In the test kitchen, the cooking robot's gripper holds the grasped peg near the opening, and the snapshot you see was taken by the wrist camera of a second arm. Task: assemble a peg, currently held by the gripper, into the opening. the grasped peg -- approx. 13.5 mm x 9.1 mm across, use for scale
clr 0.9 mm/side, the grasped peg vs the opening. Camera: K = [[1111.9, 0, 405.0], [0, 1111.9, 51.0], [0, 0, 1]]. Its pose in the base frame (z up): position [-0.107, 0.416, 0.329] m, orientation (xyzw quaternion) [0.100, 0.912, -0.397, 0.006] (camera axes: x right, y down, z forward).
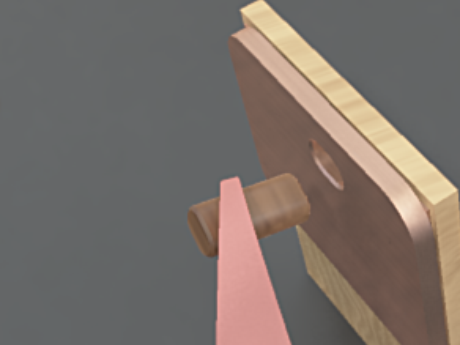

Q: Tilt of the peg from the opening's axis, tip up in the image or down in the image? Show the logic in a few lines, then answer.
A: Tip at (298, 196)
20 mm back along its center line: (229, 221)
If it were straight, that would be at (230, 237)
The difference has a component of 13.8 px up in the image
At about 4.06 px/mm, that's 13.8 / 4.06 = 3.4 mm
Its tail end leans asin(3.4 / 20) = 10° that way, so its tip points down in the image
Answer: Down
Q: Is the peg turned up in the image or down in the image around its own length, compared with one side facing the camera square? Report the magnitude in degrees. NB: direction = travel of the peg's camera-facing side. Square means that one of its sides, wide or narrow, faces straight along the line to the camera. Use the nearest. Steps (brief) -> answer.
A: Across its tip, its midline runs from (288, 177) to (308, 216)
Square to the camera, that would run from (290, 174) to (305, 218)
So it's rolled about 19° up in the image
Answer: Up, 19°
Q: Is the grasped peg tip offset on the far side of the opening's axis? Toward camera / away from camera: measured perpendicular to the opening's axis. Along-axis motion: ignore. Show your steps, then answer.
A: Tip at (298, 196), opening at (325, 164)
Gap along the axis ≈ 11.6 mm
Pushed straight in, it lands at (336, 173)
Its miss has a component of 3.8 px towards the camera
Scale that way ≈ 1.04 px/mm
Offset = 3.8 / 1.04 = 3.7 mm
Answer: No
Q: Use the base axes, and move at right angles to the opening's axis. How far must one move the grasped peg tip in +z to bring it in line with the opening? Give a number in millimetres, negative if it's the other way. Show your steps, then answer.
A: Move down in the image ≈ -3.5 mm, along [-0.34, 0.70, -0.63]
Move away from the camera ≈ 3.7 mm, along [0.27, -0.57, -0.78]
z: -3.5 × -0.63 + 3.7 × -0.78 = -0.7 mm
Answer: -0.7
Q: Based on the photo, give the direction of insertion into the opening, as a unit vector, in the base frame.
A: [-0.90, -0.43, 0.00]
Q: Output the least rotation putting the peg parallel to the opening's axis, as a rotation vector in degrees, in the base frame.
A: [-7, 15, -1]
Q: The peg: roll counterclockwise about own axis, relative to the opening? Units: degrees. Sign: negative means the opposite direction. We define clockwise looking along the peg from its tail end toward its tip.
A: -24
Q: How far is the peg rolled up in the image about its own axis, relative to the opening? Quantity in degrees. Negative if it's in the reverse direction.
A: -24
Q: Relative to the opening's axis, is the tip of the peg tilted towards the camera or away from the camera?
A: Away
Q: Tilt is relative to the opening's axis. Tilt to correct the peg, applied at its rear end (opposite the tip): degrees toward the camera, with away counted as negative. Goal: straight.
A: -14°
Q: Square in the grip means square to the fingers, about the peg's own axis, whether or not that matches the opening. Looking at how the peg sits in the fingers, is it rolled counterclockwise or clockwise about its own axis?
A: Clockwise
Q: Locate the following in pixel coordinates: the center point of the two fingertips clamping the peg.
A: (236, 201)
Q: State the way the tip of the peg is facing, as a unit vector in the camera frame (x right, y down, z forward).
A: [0.79, -0.23, 0.57]
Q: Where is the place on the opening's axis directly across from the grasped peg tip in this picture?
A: (288, 186)
